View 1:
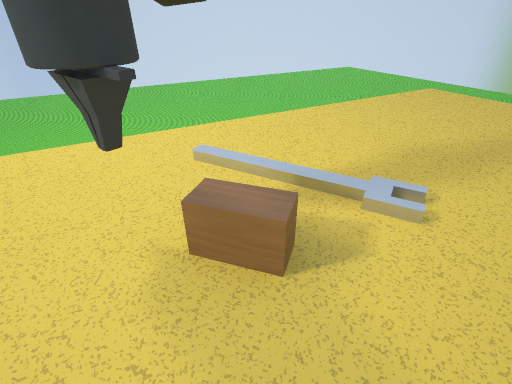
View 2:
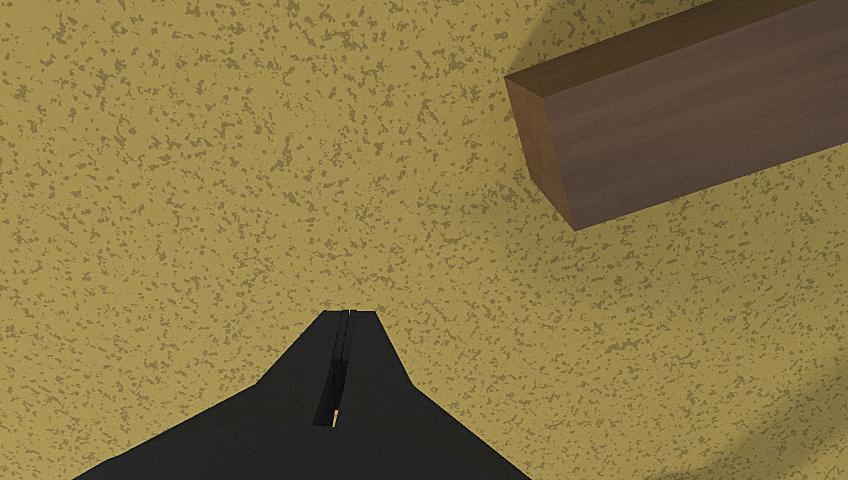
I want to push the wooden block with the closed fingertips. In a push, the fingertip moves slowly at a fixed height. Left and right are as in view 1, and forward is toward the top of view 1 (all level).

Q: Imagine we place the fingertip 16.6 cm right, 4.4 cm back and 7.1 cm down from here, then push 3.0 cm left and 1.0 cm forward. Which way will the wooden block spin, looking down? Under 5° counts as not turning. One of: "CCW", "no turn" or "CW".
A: no turn
